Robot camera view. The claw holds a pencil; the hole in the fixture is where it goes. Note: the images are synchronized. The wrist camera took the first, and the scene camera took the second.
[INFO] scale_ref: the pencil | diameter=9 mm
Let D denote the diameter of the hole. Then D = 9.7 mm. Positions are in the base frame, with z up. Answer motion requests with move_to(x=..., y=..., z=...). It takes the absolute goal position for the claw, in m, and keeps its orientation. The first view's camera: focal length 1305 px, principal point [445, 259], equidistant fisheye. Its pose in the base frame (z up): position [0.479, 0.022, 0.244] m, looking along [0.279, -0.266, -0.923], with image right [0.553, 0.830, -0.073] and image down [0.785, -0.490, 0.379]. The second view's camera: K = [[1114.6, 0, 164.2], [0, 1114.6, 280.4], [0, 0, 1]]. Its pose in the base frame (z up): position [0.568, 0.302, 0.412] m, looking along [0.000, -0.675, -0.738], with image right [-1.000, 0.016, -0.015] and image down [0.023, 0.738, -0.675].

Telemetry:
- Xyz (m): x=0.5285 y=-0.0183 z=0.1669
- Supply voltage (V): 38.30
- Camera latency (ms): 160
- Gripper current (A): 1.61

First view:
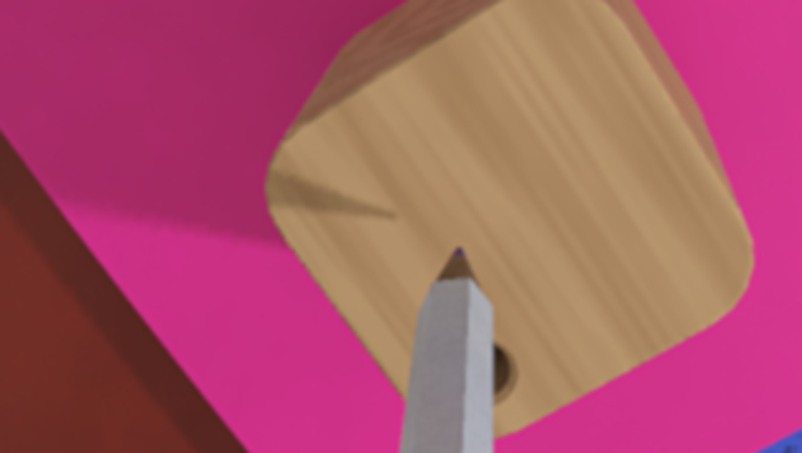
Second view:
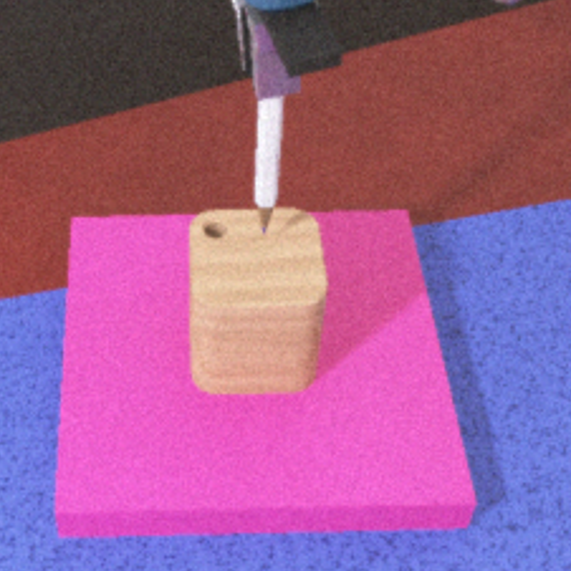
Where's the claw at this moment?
x=0.5285 y=-0.0183 z=0.1669
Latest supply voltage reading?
38.30 V
